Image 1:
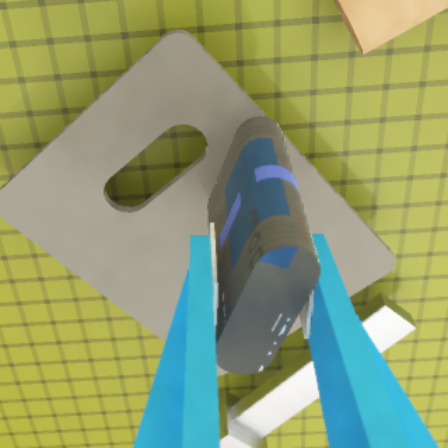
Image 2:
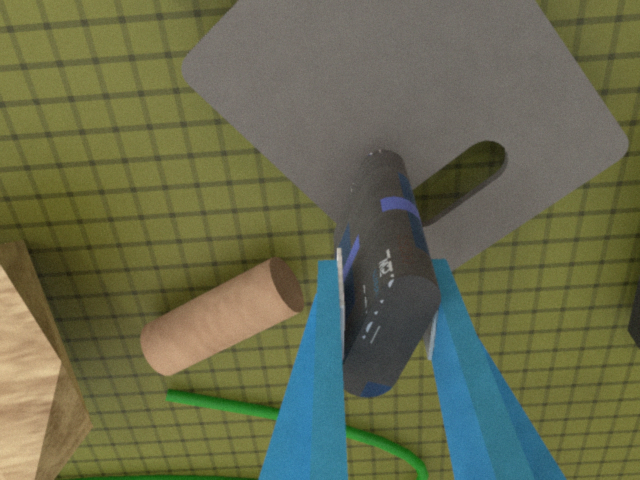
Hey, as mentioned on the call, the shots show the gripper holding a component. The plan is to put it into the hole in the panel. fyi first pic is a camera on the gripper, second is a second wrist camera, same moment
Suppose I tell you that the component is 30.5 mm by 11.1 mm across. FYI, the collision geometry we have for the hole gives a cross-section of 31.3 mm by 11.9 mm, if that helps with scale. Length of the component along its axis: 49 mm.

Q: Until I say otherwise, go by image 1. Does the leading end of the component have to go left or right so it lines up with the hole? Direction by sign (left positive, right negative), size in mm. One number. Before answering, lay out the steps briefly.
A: Tip at (243, 173), hole at (154, 170)
Gap along the axis ≈ 5.2 mm
Pushed straight in, it lands at (242, 162)
Its miss has a component of 88.1 px right
Scale that way ≈ 4.05 px/mm
Offset = 88.1 / 4.05 = 21.8 mm
=> 21.8
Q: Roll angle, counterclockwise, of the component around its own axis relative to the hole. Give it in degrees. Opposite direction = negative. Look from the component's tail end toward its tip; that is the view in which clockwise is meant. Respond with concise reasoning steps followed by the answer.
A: Across its tip, its midline runs from (222, 166) to (265, 179)
Matched to the hole, that would run from (228, 157) to (258, 187)
So it's rolled about 29° counterclockwise
=> 29
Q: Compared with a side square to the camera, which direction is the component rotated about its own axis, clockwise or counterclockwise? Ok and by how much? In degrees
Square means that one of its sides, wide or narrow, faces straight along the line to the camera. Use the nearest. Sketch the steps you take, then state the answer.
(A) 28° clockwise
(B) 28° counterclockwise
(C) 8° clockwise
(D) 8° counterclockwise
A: Across its tip, its midline runs from (222, 166) to (265, 179)
Square to the camera, that would run from (220, 176) to (266, 169)
So it's rolled about 28° clockwise
=> A
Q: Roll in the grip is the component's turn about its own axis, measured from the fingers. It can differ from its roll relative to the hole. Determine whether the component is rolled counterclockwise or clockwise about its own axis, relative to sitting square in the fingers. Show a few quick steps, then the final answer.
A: Across its tip, its midline runs from (222, 166) to (265, 179)
Square in the fingers, that would run from (220, 173) to (267, 172)
So it's rolled about 19° clockwise
=> Clockwise
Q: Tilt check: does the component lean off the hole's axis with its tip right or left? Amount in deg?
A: 0°
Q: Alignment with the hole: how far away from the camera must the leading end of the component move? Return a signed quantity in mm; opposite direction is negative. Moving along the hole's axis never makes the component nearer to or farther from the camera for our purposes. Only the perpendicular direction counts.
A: 1.8
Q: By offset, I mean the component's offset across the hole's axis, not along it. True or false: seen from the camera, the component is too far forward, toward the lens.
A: True
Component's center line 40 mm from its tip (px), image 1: (259, 281)
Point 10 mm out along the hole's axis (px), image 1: (152, 191)
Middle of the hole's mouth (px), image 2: (452, 185)
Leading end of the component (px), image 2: (368, 203)
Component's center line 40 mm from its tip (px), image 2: (382, 307)
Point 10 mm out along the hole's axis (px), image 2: (460, 205)
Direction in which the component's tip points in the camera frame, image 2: [-0.01, -0.55, 0.84]
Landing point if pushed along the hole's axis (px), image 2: (366, 193)
